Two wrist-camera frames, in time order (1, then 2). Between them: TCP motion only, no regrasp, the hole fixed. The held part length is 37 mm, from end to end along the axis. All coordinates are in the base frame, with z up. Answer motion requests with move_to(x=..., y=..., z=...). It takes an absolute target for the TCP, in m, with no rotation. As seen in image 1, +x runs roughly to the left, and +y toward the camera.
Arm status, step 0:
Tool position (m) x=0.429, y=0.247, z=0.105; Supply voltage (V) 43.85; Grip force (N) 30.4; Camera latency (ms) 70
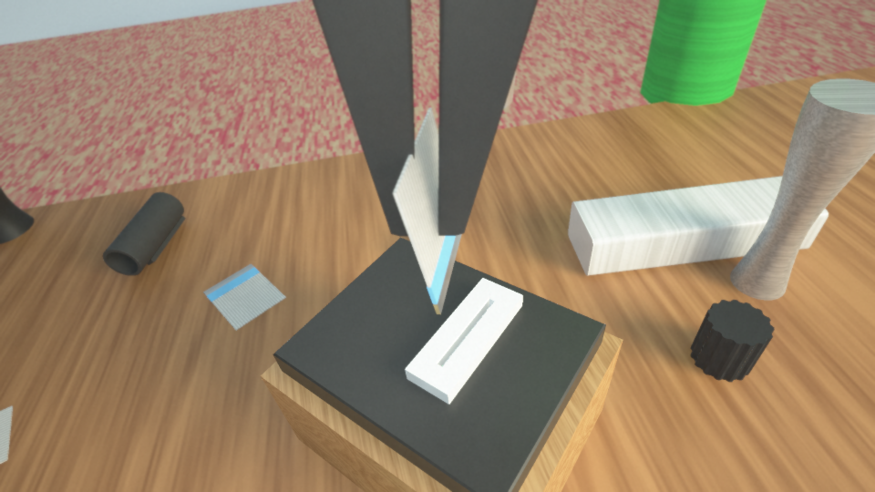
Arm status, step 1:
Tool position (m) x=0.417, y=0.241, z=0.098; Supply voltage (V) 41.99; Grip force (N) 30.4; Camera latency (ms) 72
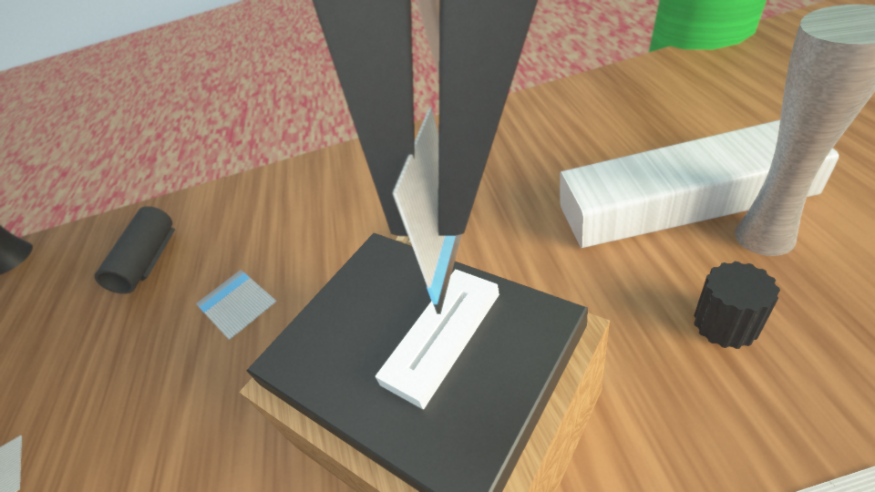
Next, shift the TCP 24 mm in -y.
move_to(x=0.417, y=0.217, z=0.098)
